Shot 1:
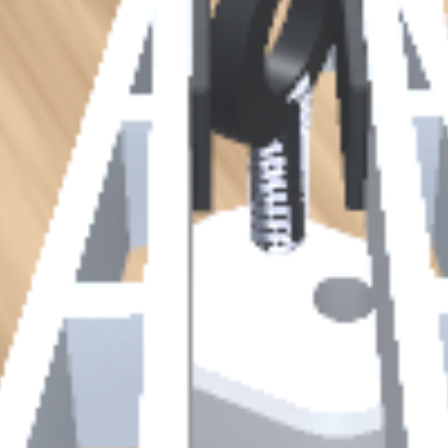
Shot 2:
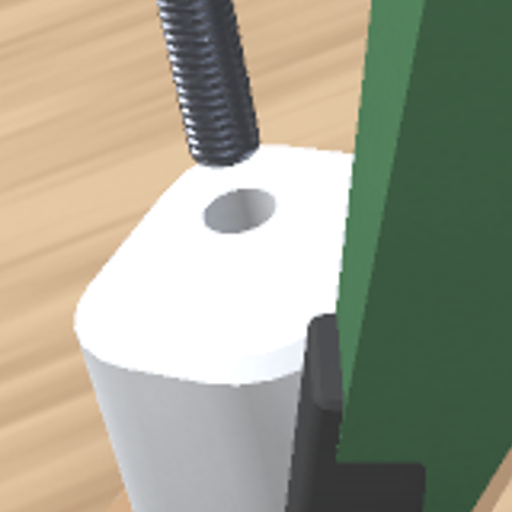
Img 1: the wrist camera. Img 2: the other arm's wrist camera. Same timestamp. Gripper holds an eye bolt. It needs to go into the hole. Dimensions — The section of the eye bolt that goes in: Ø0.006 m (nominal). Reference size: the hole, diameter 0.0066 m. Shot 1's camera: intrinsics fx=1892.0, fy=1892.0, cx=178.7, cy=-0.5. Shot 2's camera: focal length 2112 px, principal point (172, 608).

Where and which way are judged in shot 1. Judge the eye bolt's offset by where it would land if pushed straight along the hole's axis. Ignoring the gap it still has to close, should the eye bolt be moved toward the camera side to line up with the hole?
No
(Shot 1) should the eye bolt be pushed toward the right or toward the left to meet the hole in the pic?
toward the right
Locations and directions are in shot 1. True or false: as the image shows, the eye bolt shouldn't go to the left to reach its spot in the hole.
True
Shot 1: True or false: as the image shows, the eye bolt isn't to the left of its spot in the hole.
False
